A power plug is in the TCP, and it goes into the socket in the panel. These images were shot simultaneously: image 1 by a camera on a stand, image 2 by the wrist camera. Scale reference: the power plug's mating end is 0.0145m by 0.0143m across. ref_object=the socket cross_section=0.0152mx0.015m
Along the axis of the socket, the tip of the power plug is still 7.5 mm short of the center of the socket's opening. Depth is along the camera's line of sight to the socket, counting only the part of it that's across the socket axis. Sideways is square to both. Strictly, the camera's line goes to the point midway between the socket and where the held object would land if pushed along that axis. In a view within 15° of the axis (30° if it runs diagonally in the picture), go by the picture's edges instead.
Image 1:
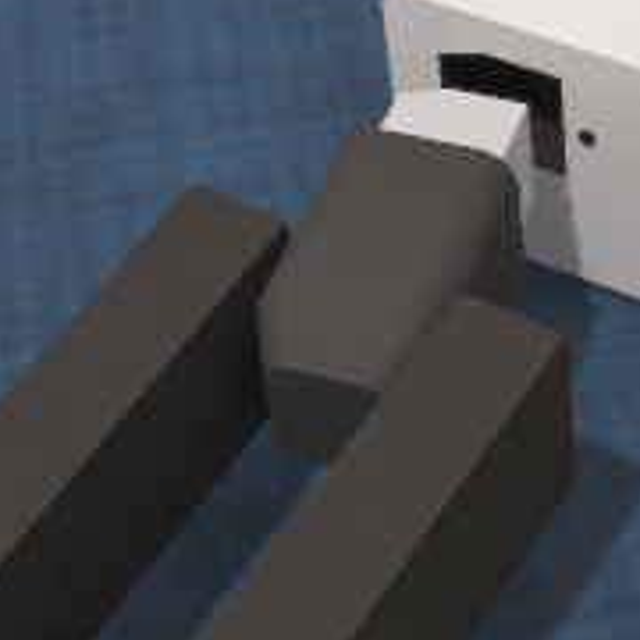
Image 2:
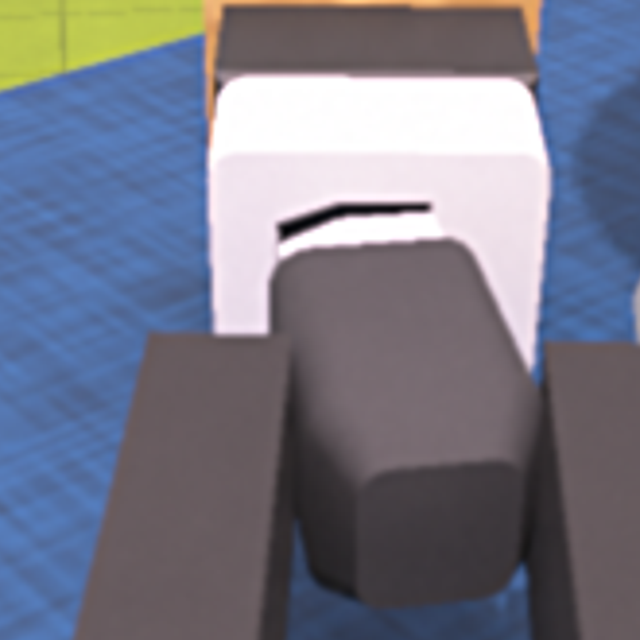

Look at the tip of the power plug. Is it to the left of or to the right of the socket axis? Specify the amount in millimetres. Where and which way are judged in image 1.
1.1 mm left
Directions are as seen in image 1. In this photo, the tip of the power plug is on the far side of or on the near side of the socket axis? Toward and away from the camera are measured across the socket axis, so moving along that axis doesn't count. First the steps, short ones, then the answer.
Image 1: leading end at [467, 137], socket at [502, 107]
Image 2: leading end at [354, 286], socket at [352, 270]
Let g be the gap along the axis, d the offset away from image 1's camera, and s the offset to the right in image 1
s ≈ -1.1 mm
In image 1 it looks 4.7 mm out along the axis: 0.79 g + 0.61 d = 4.7
In image 2 it looks 0.1 mm across the axis (right is positive): -0.5 d + 0.87 s = 0.1
Solving: g = 7.6 mm, d = -2.1 mm
Answer: near side
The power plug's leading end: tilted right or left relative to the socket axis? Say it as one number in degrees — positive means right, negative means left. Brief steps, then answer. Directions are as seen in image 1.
Leading end at [467, 137]
30 mm back along its center line: [365, 351]
If it were straight, that would be at [322, 335]
The difference has a component of 44.5 px right
At about 10.18 px/mm, that's 44.5 / 10.18 = 4.4 mm
Its tail end leans asin(4.4 / 30) = 8° that way, so its leading end points left
Answer: -8
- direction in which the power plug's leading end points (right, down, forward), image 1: [0.33, -0.64, 0.70]
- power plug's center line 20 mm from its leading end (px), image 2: [393, 401]
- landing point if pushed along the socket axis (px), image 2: [353, 249]
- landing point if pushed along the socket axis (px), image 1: [500, 91]
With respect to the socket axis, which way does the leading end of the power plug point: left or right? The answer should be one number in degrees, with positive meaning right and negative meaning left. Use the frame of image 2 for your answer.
-9
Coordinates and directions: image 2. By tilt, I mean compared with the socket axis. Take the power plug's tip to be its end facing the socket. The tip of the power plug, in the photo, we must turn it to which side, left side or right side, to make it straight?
right
